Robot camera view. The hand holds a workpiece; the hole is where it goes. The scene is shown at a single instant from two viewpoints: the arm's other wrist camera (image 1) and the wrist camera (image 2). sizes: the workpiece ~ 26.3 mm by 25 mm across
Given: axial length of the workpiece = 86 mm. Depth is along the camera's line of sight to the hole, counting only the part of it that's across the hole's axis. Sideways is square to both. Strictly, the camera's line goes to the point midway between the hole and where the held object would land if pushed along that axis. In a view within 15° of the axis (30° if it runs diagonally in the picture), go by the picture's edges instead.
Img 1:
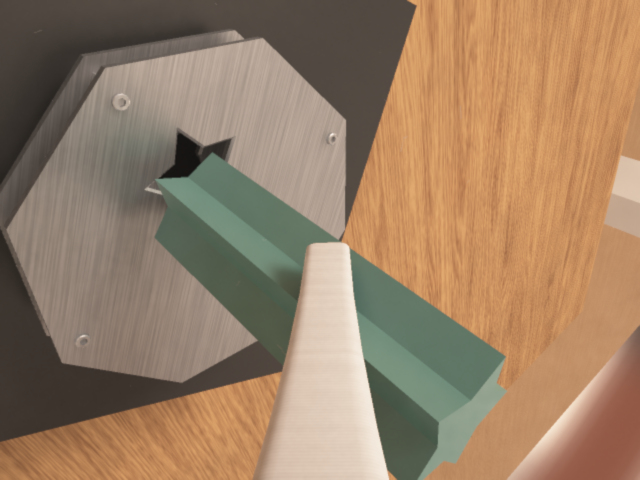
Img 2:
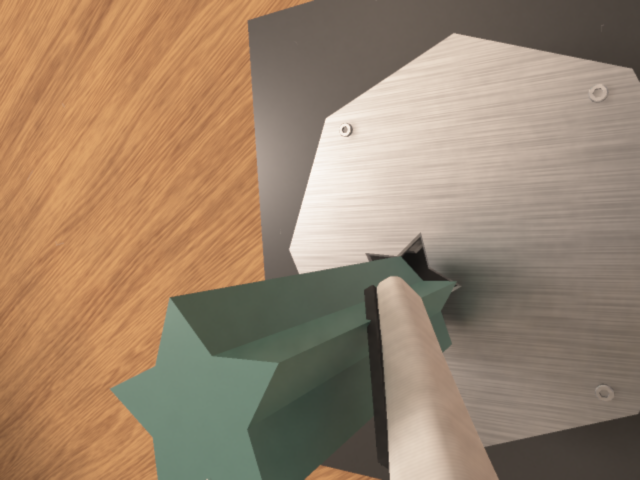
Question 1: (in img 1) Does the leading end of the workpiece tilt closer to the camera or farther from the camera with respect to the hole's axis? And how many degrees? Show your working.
If it were straight, the workpiece would be seen about 36° from end-on
It's seen about 40° from end-on
Its rear end leans 40 - 36 = 4° farther from the camera, so its leading end points closer to the camera
Final answer: Closer, 4°
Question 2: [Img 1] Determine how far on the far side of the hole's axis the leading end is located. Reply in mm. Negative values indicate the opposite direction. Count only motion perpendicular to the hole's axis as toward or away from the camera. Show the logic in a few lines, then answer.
Img 1: leading end at [194, 201], hole at [198, 176]
Img 2: leading end at [412, 306], hole at [406, 284]
Let g be the gap along the axis, d the offset away from img 1's camera, and s the offset downward in img 1
s ≈ 6.1 mm
In img 1 it looks 2.9 mm out along the axis: 0.57 g + 0.82 d - 0.03 s = 2.9
In img 2 it looks 1.1 mm out along the axis: 0.4 g - 0.71 d - 0.58 s = 1.1
Solving: g = 8.2 mm, d = -1.9 mm
Final answer: -1.9
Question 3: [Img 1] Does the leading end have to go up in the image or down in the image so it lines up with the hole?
Up
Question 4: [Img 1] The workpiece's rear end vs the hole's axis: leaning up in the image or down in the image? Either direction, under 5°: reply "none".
none
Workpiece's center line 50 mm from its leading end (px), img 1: [320, 305]
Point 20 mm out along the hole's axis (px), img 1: [237, 202]
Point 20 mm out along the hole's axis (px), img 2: [377, 297]
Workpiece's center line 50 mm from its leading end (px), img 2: [329, 347]
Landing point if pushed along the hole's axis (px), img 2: [422, 301]
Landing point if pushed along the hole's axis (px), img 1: [180, 190]
